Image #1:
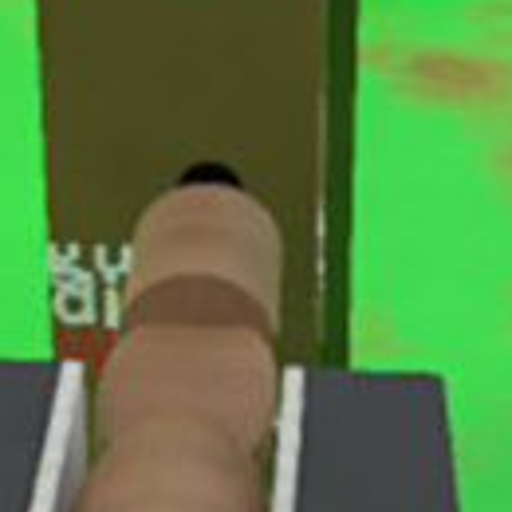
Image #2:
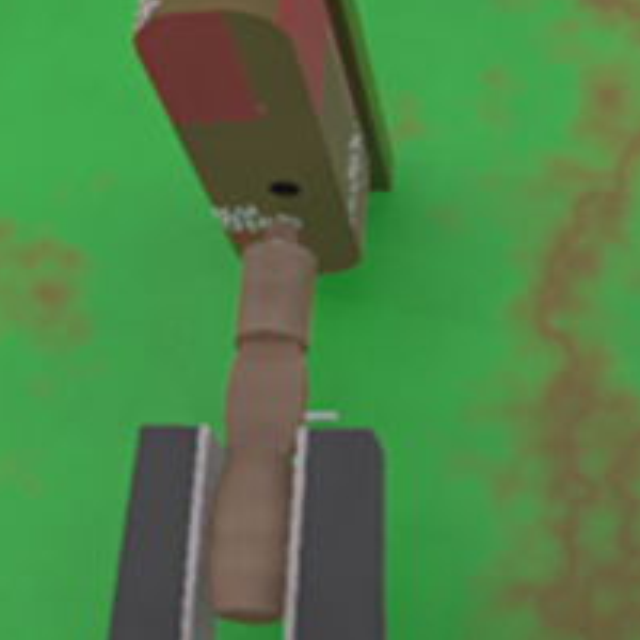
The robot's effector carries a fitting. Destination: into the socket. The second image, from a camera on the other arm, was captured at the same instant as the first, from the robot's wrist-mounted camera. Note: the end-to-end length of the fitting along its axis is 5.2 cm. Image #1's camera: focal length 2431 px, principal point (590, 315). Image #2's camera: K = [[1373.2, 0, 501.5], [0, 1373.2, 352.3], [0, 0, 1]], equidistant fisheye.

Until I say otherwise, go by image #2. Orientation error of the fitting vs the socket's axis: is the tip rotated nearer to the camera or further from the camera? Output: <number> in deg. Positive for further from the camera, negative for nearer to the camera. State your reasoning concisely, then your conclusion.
Tip at (282, 228)
50 mm back along its center line: (249, 599)
If it were straight, that would be at (250, 603)
The difference has a component of 4.0 px nearer to the camera
At about 1.69 px/mm, that's 4.0 / 1.69 = 2.4 mm
Its tail end leans asin(2.4 / 50) = 3° that way, so its tip points further from the camera
Answer: +3

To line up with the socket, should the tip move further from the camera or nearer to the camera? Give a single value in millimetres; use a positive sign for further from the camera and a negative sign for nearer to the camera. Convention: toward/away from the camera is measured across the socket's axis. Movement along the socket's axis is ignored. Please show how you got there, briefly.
Image #2: tip at (282, 228), socket at (284, 189)
Image #1: tip at (211, 220), socket at (210, 189)
Let g be the gap along the axis, d the offset away from image #2's camera, and s the offset to the right in image #2
s ≈ 0.2 mm
In image #2 it looks 5.2 mm out along the axis: 0.88 g + 0.48 d = 5.2
In image #1 it looks 2.0 mm out along the axis: 0.47 g + 0.88 d + 0.1 s = 2.0
Solving: g = 6.6 mm, d = -1.3 mm
Answer: +1.3
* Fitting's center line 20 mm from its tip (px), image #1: (193, 365)
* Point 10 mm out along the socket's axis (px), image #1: (200, 259)
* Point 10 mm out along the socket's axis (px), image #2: (278, 255)
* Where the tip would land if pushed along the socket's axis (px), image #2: (287, 184)
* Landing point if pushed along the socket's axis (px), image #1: (218, 174)

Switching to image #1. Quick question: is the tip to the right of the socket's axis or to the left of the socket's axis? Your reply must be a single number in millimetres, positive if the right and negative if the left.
+0.4
